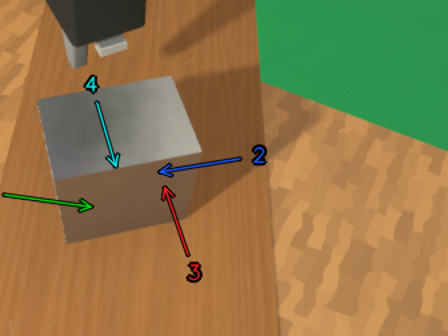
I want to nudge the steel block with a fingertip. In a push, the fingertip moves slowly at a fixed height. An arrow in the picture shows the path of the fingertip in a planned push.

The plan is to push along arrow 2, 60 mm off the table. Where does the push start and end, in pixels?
From (240, 158) to (160, 171)

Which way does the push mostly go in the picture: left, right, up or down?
left

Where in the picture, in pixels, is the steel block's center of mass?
(116, 163)

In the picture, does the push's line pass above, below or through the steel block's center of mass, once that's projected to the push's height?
Below it

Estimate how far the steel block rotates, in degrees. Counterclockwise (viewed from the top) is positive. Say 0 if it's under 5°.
-14
